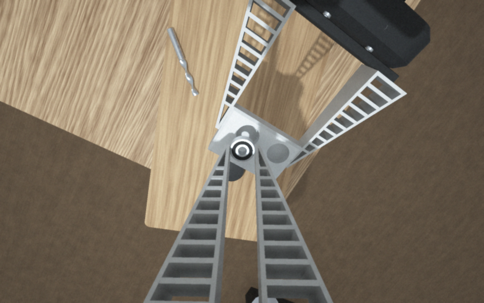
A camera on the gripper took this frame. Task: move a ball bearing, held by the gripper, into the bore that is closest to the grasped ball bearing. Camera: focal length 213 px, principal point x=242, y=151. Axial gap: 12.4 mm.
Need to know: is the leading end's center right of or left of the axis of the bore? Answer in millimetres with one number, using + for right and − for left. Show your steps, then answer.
Leading end at x=242, y=147, bore at x=247, y=136
Gap along the axis ≈ 12.4 mm
Pushed straight in, it lands at x=242, y=140
Its miss has a component of 4.9 px left
Scale that way ≈ 1.2 px/mm
Offset = 4.9 / 1.2 = 4.1 mm
Answer: -4.1

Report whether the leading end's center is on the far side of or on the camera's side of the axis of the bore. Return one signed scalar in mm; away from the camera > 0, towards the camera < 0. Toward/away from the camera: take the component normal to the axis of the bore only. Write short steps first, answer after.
Leading end at x=242, y=147, bore at x=247, y=136
Gap along the axis ≈ 12.4 mm
Pushed straight in, it lands at x=242, y=140
Its miss has a component of 4.7 px away from the camera
Scale that way ≈ 1.11 px/mm
Offset = 4.7 / 1.11 = 4.2 mm
Answer: 4.2
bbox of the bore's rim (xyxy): [236, 125, 259, 146]
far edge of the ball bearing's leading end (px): x=242, y=158
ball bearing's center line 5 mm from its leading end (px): x=242, y=149
